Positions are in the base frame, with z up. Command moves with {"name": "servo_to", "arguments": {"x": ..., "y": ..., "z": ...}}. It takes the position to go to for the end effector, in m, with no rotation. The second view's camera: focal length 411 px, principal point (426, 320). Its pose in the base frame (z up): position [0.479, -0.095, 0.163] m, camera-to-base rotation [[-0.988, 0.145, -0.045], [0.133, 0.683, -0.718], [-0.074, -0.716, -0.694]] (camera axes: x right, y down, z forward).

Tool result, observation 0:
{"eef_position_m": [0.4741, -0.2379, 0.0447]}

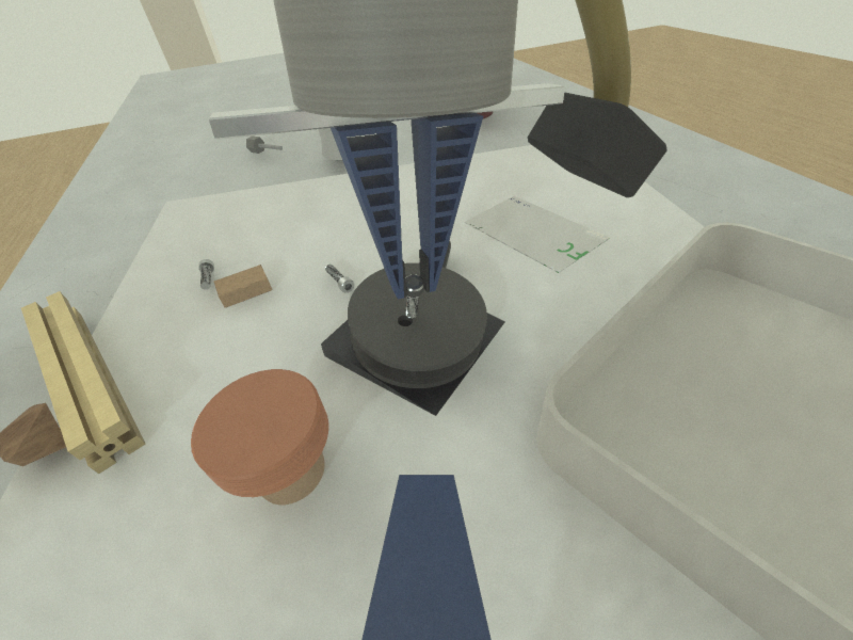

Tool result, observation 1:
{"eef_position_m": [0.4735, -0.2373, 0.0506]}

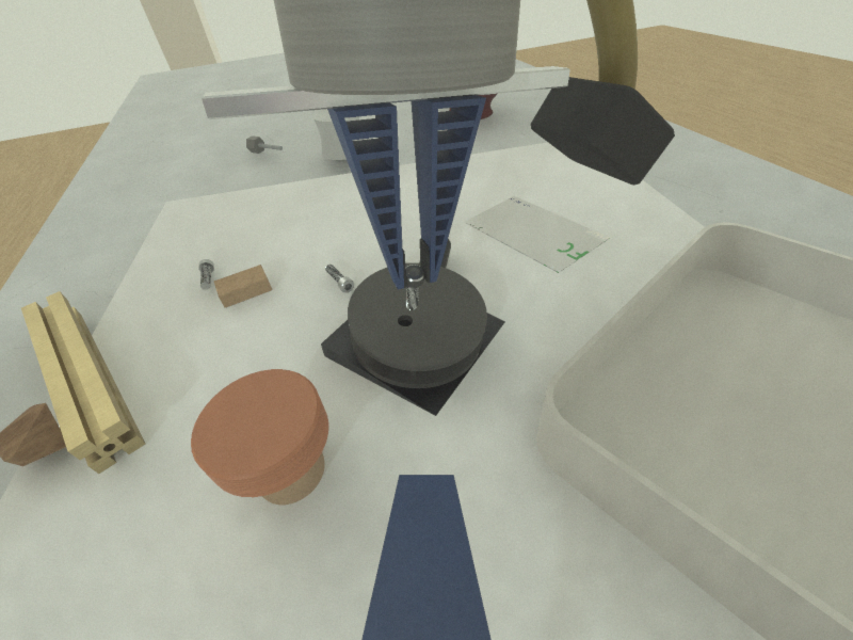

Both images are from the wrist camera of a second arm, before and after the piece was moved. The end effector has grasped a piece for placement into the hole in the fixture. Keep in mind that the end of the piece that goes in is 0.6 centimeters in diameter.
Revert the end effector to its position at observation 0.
{"name": "servo_to", "arguments": {"x": 0.4741, "y": -0.2379, "z": 0.0447}}

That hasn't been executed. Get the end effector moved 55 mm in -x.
{"name": "servo_to", "arguments": {"x": 0.4185, "y": -0.2373, "z": 0.0506}}
